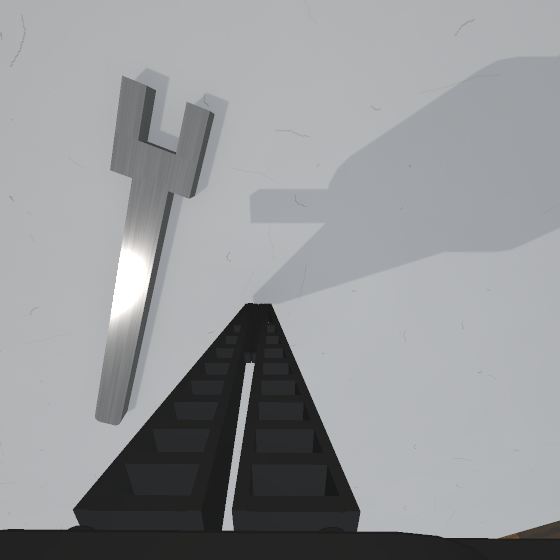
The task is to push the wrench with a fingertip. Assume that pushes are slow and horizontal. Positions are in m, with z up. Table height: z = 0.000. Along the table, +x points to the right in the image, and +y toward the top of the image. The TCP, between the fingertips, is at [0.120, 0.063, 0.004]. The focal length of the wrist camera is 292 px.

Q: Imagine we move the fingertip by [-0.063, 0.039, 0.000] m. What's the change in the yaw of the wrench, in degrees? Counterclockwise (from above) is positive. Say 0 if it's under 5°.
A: 20

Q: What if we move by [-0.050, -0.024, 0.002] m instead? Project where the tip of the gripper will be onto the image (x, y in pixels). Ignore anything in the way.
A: [152, 354]

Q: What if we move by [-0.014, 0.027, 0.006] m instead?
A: [220, 253]

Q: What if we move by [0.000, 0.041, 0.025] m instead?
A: [249, 230]

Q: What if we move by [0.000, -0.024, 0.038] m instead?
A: [253, 416]
